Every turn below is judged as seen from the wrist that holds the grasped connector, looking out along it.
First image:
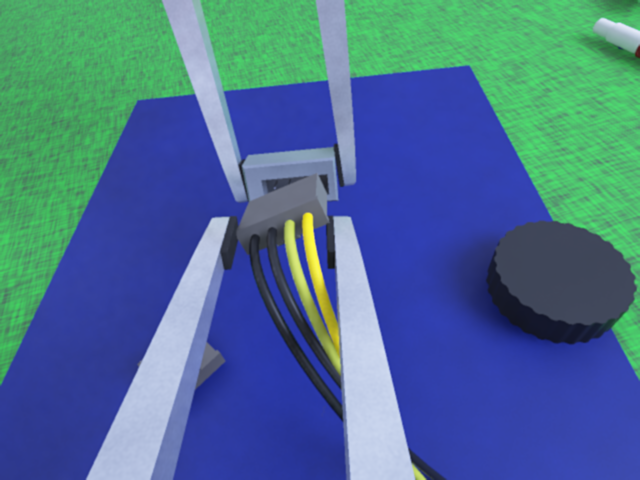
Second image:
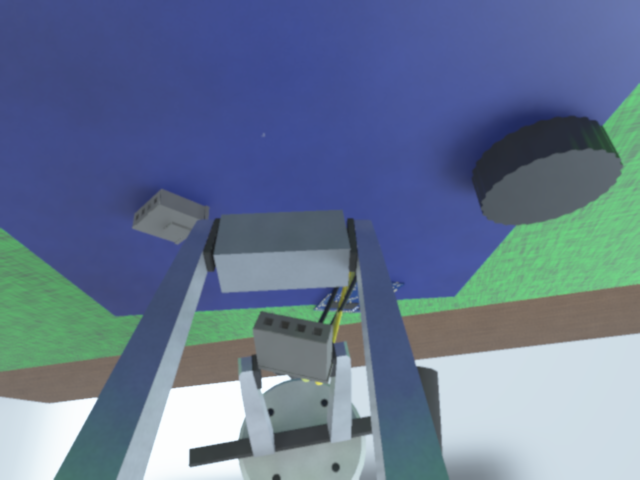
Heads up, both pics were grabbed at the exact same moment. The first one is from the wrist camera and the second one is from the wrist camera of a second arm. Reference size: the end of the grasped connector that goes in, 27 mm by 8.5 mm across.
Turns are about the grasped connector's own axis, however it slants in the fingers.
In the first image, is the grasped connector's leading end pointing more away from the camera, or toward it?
away
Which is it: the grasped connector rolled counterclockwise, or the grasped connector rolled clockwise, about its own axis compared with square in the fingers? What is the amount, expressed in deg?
counterclockwise, 24°
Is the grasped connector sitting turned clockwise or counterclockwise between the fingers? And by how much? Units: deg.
counterclockwise, 24°
